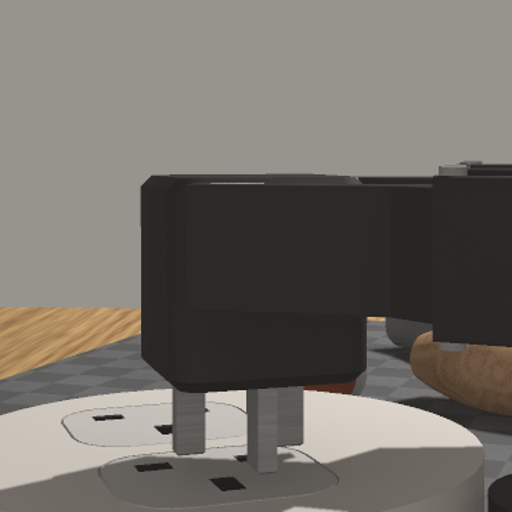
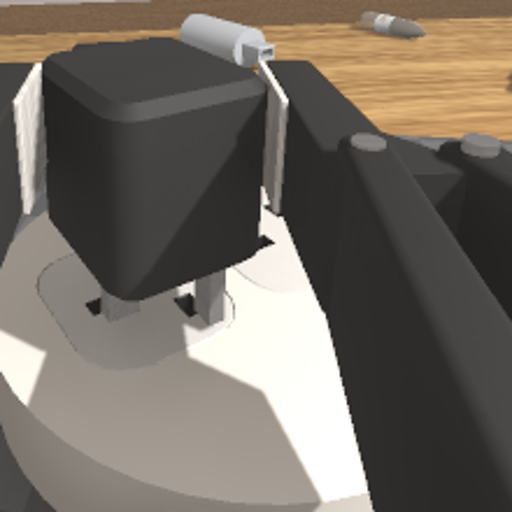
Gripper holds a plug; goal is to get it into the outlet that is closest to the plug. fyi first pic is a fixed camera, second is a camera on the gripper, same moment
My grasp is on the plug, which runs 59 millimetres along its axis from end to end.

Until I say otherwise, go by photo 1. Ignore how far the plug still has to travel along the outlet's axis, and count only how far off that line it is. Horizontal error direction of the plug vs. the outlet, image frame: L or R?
R

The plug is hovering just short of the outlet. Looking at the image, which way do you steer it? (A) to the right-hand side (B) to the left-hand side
B

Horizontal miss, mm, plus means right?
7.1 mm

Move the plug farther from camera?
No

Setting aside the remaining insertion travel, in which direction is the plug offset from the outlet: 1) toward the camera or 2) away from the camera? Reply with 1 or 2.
2
